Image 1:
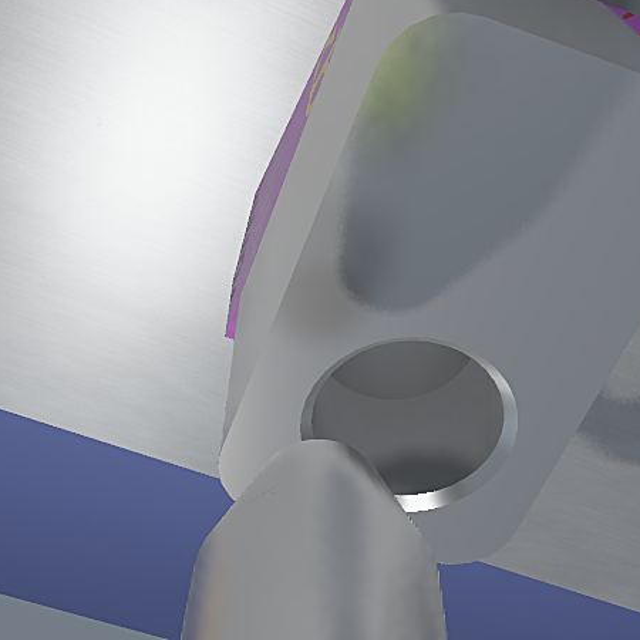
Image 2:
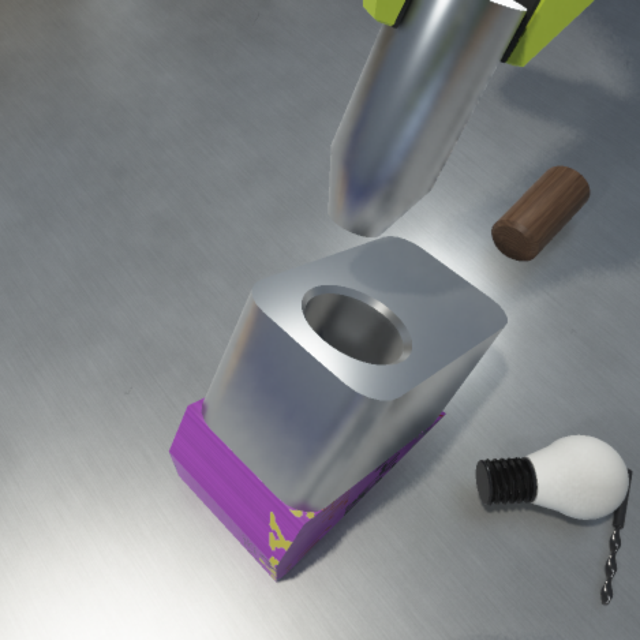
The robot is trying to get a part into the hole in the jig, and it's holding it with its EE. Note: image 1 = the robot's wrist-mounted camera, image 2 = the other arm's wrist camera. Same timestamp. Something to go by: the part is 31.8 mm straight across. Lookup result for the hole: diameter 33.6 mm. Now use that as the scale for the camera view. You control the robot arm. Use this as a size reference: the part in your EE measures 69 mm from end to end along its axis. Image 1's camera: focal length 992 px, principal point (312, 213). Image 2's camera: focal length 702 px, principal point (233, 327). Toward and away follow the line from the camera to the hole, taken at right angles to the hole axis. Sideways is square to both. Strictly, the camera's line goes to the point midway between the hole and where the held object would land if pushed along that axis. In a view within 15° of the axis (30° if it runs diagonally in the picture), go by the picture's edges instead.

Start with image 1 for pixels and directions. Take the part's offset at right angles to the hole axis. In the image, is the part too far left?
Yes
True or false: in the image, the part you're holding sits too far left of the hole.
True
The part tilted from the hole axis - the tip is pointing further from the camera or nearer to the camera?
Further
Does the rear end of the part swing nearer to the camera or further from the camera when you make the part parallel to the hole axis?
Further
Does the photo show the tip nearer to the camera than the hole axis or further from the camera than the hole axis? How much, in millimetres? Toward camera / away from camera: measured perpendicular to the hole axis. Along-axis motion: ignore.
10.7 mm nearer
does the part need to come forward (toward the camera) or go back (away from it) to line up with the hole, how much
back, 10.7 mm
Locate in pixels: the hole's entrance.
(408, 428)
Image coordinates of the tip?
(319, 489)
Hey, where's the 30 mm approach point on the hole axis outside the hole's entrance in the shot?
(426, 559)
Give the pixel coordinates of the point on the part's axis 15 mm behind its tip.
(316, 564)
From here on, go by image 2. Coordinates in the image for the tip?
(355, 221)
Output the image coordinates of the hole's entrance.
(357, 322)
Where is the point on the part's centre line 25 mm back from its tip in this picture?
(390, 146)
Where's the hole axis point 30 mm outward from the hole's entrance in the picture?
(401, 245)
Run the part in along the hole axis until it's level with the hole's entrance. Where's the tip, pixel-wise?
(322, 286)
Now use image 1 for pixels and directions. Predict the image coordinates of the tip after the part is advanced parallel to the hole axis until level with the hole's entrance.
(318, 384)
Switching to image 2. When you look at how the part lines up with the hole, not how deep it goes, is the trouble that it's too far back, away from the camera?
Yes
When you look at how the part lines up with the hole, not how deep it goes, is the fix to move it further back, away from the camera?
No
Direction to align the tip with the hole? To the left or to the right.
Right
